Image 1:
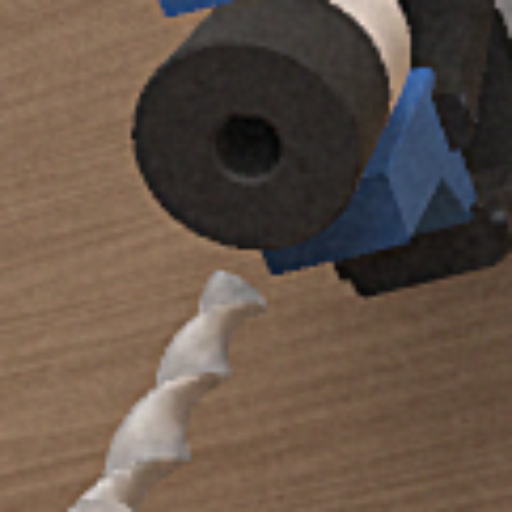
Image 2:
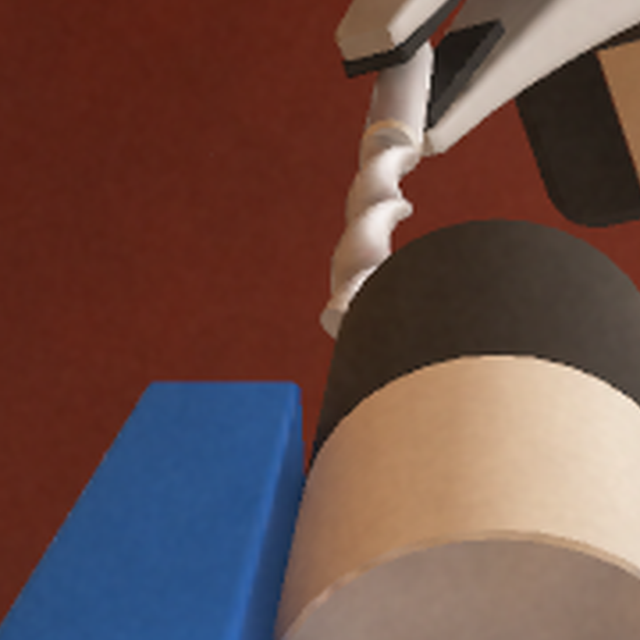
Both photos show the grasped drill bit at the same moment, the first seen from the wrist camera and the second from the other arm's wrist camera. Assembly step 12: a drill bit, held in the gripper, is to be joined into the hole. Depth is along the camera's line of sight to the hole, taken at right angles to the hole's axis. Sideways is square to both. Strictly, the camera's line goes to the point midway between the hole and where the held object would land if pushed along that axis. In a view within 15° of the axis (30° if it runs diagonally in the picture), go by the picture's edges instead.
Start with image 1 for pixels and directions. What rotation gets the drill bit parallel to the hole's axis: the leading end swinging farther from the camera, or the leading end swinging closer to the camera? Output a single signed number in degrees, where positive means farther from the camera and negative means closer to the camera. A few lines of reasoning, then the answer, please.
Leading end at (239, 292)
30 mm back along its center line: (140, 468)
If it were straight, that would be at (140, 468)
The difference has a component of 0.0 px farther from the camera
At about 12.87 px/mm, that's 0.0 / 12.87 = 0.0 mm
Its tail end leans asin(0.0 / 30) = 0° that way
Final answer: 0

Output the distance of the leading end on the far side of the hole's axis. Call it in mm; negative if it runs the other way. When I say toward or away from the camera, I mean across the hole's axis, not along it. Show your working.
Image 1: leading end at (239, 292), hole at (246, 148)
Image 2: leading end at (355, 334), hole at (497, 370)
Let g be the gap along the axis, d the offset away from image 1's camera, and s the offset to the right in image 1
s ≈ 5.5 mm
In image 1 it looks 10.4 mm out along the axis: 0.38 g + 0.92 d - 0.04 s = 10.4
In image 2 it looks 2.3 mm out along the axis: 0.43 g - 0.68 d + 0.6 s = 2.3
Solving: g = 9.6 mm, d = 7.6 mm
Final answer: 7.6
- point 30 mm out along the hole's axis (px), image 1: (154, 285)
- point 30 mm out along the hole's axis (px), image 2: (497, 197)
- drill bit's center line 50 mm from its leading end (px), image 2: (398, 109)
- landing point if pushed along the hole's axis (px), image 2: (343, 401)
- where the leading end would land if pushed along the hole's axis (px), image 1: (263, 249)
